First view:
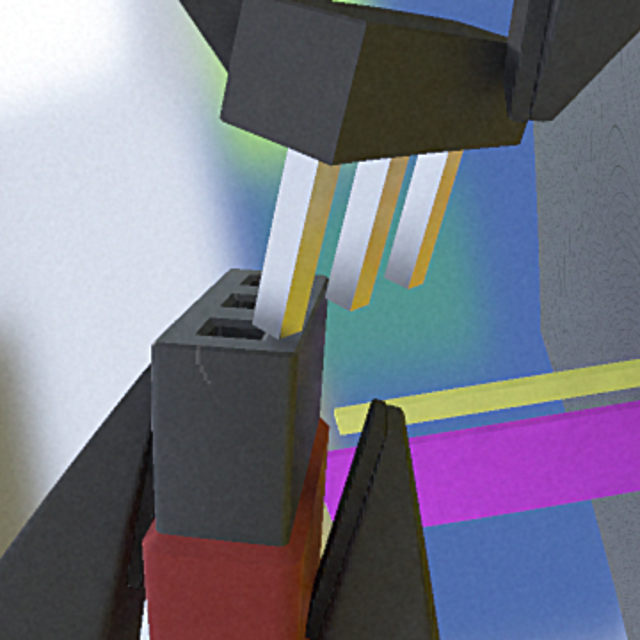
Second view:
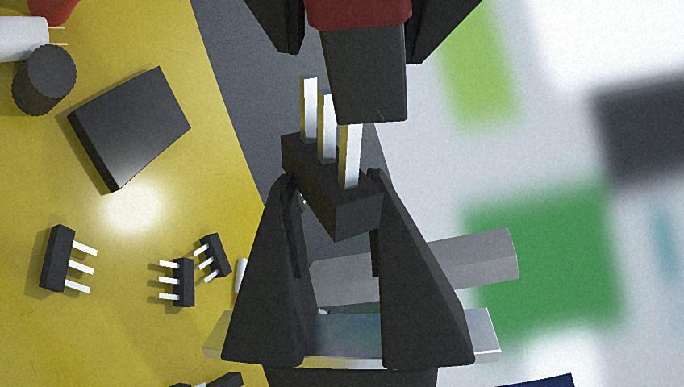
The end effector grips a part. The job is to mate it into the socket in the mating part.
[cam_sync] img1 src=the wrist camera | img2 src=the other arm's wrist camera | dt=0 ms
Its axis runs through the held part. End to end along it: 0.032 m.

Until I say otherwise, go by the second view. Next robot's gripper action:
Swing the part's rear end 10.8° right and 10.1° away from the camera, pivoting on its leading end. Twist it 31.8° counterclockwise, as seen from its rear end. Shift the part 11.0 mm right and 1.6 mm away from the camera. Then guide it straight in.
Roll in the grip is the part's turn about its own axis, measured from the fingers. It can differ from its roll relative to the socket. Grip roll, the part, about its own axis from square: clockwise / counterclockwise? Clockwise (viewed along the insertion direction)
Clockwise
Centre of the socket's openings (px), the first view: (255, 301)
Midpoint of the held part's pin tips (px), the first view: (346, 301)
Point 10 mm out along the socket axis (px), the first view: (259, 217)
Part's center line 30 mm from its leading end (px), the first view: (416, 39)
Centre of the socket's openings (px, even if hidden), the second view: (371, 76)
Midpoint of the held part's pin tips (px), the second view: (327, 91)
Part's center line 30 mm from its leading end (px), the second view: (325, 189)
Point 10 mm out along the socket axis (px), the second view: (375, 109)
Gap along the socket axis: 1.6 mm
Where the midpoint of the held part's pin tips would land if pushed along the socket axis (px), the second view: (326, 85)
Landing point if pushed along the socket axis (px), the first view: (345, 315)
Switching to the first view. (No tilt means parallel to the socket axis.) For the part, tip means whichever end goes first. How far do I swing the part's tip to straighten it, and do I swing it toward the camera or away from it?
12.1°, toward the camera
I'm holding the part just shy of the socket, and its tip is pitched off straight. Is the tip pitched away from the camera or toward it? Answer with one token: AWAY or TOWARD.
AWAY
